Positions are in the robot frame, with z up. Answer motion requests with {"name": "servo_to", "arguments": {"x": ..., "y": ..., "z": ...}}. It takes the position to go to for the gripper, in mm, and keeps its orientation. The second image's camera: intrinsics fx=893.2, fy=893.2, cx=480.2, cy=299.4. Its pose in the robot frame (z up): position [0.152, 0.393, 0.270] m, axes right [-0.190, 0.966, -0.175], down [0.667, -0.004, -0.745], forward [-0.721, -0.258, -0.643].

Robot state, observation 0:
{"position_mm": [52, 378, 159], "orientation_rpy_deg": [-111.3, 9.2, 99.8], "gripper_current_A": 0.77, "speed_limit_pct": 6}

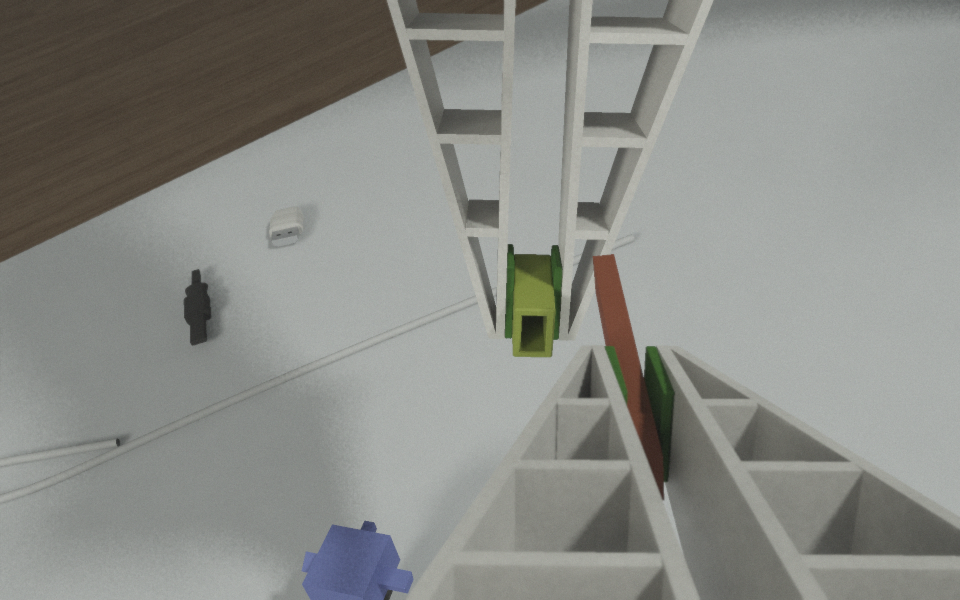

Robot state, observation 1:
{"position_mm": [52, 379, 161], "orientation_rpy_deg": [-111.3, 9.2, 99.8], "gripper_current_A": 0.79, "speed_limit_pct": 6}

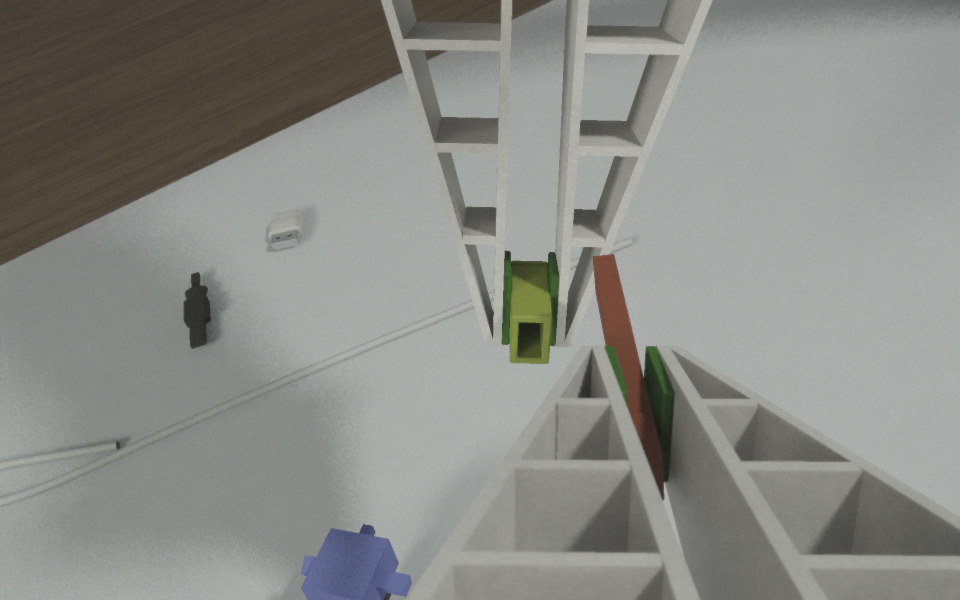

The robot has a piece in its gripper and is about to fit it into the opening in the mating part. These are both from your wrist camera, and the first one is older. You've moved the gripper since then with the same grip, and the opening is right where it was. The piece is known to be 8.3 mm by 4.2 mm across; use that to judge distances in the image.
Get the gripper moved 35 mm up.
{"name": "servo_to", "arguments": {"x": 52, "y": 379, "z": 196}}
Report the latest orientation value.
[-111.3, 9.2, 99.8]
